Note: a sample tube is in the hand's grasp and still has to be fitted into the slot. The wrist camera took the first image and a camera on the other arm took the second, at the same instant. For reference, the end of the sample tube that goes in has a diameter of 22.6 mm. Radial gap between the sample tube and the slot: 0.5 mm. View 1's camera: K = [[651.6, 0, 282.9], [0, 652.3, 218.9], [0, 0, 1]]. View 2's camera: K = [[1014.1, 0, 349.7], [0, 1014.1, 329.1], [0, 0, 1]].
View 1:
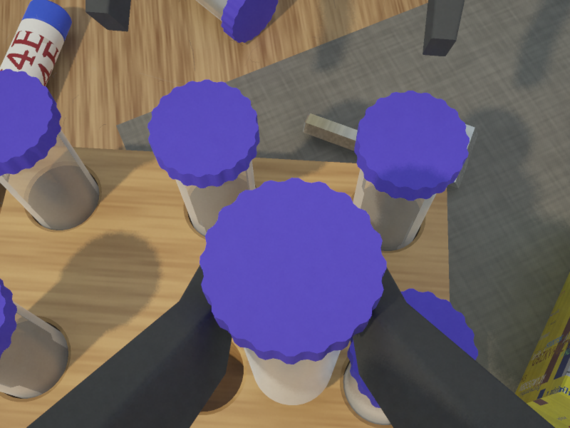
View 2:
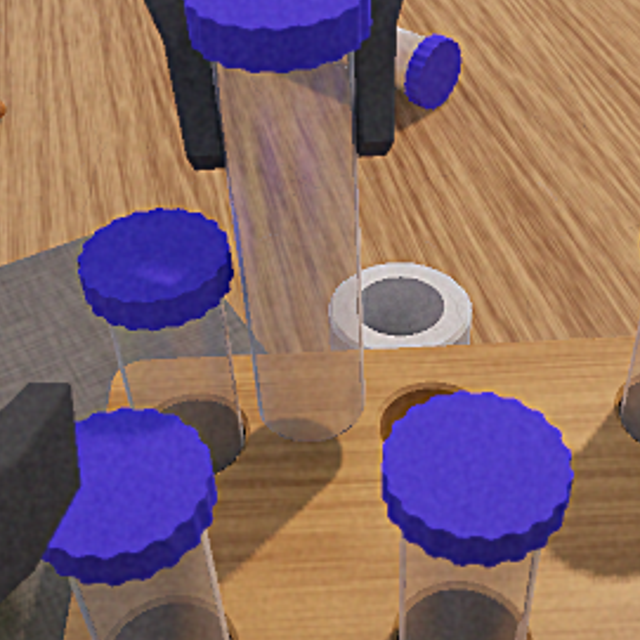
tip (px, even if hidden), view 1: (292, 364)
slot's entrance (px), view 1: (203, 370)
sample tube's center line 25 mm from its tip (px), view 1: (292, 347)
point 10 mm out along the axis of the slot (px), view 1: (199, 364)
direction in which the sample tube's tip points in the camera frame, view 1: [0.01, 0.37, 0.93]
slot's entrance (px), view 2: (433, 423)
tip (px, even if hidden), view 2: (311, 404)
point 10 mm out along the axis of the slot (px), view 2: (434, 392)
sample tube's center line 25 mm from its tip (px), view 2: (304, 317)
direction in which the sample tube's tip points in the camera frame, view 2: [0.03, 0.73, 0.68]
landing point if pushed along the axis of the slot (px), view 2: (314, 435)
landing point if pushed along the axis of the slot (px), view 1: (292, 369)

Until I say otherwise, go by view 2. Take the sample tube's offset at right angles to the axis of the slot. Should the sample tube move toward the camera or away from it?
away
